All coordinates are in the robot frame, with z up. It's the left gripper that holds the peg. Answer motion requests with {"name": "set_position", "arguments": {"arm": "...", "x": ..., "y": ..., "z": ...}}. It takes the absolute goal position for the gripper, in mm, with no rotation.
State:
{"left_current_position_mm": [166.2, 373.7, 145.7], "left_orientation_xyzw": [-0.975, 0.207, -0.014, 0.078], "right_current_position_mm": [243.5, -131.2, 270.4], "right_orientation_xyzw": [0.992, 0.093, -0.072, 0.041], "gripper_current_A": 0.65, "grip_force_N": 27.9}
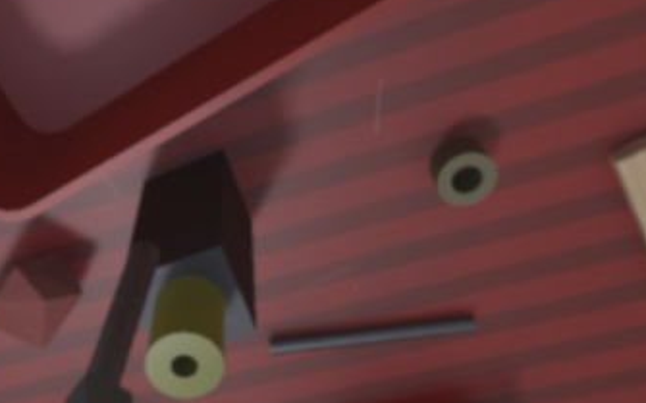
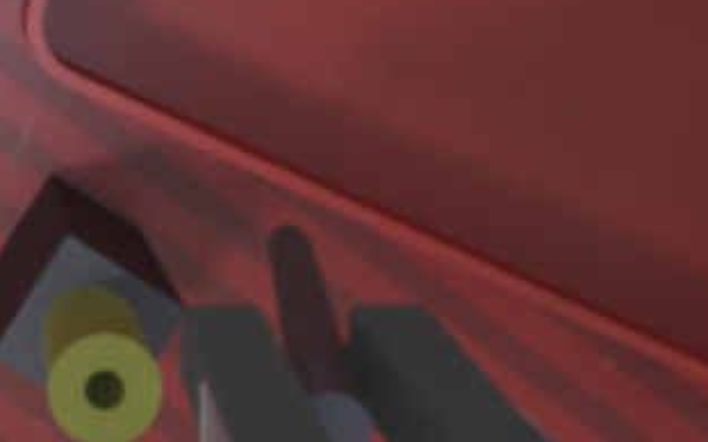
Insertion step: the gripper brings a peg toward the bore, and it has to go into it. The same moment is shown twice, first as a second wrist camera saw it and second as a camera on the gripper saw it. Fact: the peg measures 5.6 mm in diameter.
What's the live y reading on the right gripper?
-131.2

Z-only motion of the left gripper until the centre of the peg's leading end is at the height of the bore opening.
{"name": "set_position", "arguments": {"arm": "left", "x": 166.2, "y": 373.7, "z": 132.2}}
